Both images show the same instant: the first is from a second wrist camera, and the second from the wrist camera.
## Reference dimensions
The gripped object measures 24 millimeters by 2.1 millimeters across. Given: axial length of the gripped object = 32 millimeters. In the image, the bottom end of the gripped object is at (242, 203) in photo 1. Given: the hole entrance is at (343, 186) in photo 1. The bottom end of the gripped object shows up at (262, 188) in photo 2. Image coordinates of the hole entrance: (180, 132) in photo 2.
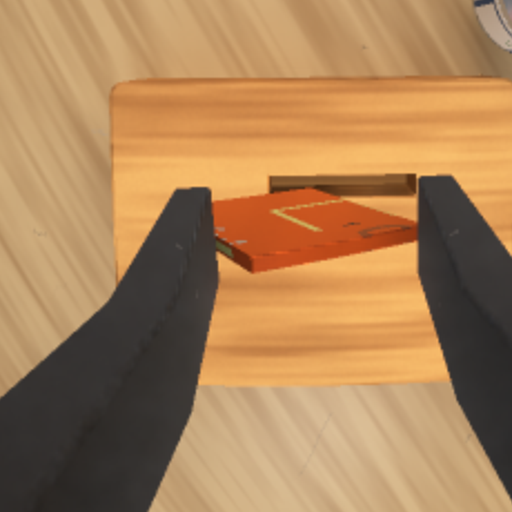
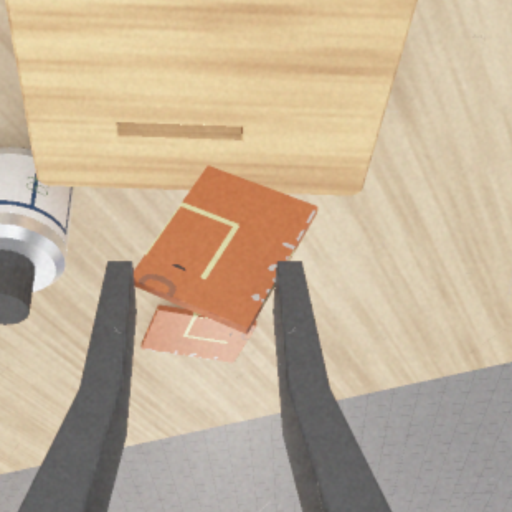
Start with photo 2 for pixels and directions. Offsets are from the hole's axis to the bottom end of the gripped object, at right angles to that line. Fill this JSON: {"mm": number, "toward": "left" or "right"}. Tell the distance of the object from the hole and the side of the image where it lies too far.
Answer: {"mm": 16.6, "toward": "right"}
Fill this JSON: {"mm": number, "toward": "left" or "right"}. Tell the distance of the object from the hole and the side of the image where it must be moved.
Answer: {"mm": 16.6, "toward": "left"}
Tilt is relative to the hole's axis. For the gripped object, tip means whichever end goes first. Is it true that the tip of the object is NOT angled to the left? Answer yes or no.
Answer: yes
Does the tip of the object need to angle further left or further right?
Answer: Further left
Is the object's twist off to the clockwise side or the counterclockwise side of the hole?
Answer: counterclockwise
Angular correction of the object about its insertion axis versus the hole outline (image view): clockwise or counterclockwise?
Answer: clockwise
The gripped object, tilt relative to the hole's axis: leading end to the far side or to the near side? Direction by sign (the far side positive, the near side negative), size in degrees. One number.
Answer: 2
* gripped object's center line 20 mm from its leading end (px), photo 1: (299, 229)
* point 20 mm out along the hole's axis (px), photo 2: (177, 206)
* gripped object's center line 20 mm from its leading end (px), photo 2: (216, 259)
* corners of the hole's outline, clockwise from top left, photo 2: (117, 123), (243, 127), (241, 141), (118, 136)
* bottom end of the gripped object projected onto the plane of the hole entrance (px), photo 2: (260, 134)
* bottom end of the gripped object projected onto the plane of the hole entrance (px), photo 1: (248, 187)
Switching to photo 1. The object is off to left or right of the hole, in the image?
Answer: Left
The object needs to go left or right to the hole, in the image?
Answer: Right
